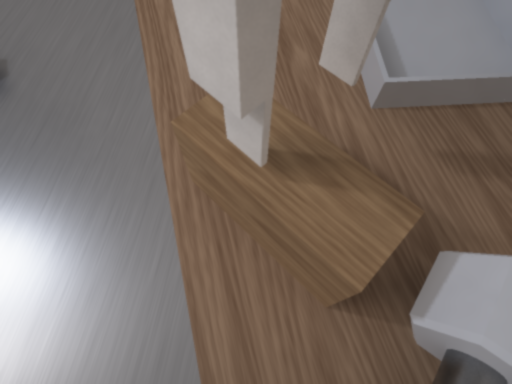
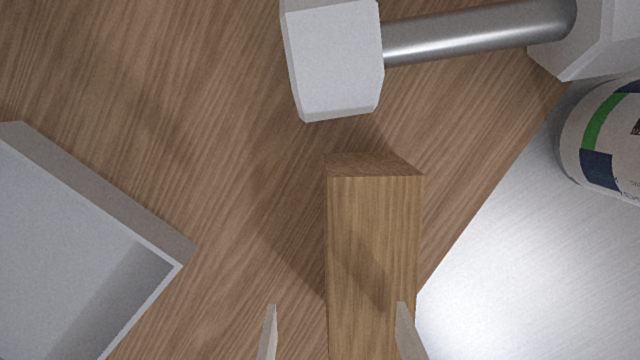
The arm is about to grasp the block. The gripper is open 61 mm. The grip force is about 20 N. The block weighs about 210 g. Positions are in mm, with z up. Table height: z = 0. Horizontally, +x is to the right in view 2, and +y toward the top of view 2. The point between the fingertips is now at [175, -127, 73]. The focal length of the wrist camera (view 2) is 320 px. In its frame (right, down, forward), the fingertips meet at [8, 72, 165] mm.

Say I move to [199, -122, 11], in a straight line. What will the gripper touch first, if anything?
The block

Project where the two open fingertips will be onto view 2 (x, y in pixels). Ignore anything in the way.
[320, 254] and [408, 252]
